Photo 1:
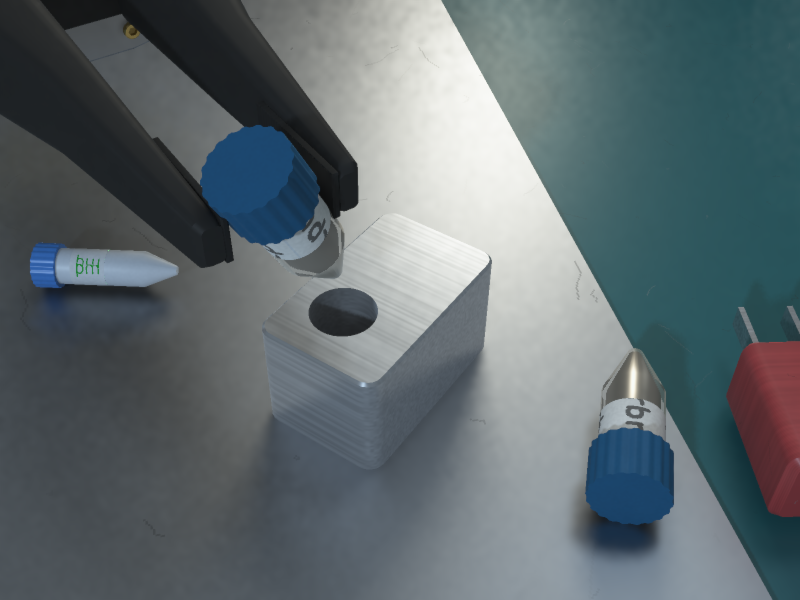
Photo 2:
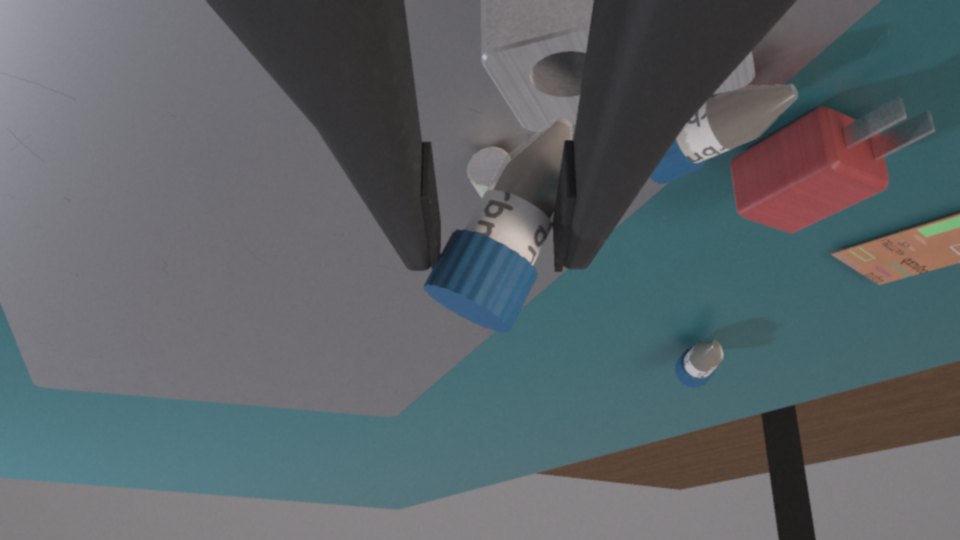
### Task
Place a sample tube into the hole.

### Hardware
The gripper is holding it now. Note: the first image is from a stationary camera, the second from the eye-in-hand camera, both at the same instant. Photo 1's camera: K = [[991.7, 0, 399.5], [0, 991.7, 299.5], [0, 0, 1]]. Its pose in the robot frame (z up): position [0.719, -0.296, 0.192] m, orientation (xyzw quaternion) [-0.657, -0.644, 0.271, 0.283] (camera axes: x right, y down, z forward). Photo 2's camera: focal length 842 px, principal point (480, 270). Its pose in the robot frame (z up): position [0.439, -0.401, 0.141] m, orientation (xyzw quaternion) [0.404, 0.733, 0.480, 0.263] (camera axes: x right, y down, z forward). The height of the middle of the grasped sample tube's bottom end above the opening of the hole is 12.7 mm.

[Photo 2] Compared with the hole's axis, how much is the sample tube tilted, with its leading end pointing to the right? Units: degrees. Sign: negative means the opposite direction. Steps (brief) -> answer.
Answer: Leading end at (564, 122)
30 mm back along its center line: (500, 245)
If it were straight, that would be at (570, 253)
The difference has a component of 70.9 px to the left
At about 5.08 px/mm, that's 70.9 / 5.08 = 14.0 mm
Its back end leans asin(14.0 / 30) = 28° that way, so its leading end points to the right
So: 28

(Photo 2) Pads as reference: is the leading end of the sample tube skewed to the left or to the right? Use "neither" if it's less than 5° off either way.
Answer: Right

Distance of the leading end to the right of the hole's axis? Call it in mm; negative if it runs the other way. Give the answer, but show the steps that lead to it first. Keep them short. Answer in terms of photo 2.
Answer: Leading end at (564, 122), hole at (567, 75)
Gap along the axis ≈ 12.7 mm
Pushed straight in, it lands at (561, 72)
Its miss has a component of 5.7 px to the left
Scale that way ≈ 4.68 px/mm
Offset = 5.7 / 4.68 = 1.2 mm
So: -1.2

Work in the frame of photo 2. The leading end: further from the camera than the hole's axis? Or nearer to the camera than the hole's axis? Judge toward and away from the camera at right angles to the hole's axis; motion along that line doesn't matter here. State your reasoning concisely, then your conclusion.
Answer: Photo 2: leading end at (564, 122), hole at (567, 75)
Photo 1: leading end at (334, 271), hole at (343, 311)
Let g be the gap along the axis, d the offset away from photo 2's camera, and s the offset to the right in photo 2
s ≈ -1.2 mm
In photo 2 it looks 9.6 mm out along the axis: 0.8 g + 0.59 d = 9.6
In photo 1 it looks 9.1 mm out along the axis: 0.71 g - 0.56 d + 0.42 s = 9.1
Solving: g = 12.7 mm, d = -1.0 mm
So: Nearer

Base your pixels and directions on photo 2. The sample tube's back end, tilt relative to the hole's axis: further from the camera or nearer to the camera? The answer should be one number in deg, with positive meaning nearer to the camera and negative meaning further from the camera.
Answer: -4
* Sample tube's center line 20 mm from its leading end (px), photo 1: (299, 230)
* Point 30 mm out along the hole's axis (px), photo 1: (338, 210)
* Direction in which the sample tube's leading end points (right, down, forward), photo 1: [0.31, 0.40, 0.87]
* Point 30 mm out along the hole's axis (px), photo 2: (574, 197)
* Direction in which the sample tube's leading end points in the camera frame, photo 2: [0.45, -0.86, 0.25]
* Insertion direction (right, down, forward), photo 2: [0.00, -0.92, 0.40]
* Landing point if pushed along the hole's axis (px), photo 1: (336, 311)

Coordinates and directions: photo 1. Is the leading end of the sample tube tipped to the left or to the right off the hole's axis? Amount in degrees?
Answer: 20° right

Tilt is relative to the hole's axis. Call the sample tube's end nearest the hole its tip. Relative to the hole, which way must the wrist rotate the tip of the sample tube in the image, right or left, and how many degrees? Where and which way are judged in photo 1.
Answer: Left, 20 degrees
